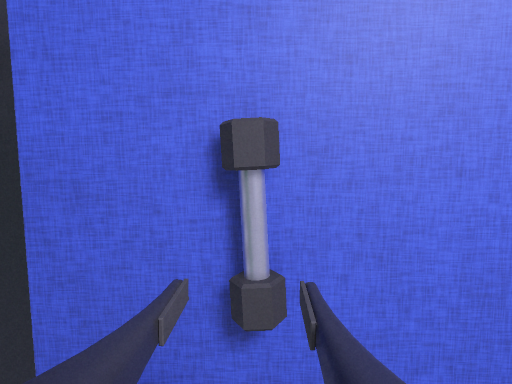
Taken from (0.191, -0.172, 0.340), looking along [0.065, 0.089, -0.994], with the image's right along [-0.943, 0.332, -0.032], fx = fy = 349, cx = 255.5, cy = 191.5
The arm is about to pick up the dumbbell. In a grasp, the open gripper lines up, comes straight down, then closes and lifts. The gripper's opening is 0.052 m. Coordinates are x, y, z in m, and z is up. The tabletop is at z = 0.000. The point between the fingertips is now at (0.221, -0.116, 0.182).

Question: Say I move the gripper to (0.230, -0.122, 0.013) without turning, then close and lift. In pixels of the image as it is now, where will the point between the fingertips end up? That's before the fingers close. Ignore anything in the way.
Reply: (245, 219)

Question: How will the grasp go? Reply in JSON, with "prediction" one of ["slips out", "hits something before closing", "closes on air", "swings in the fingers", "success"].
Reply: {"prediction": "success"}
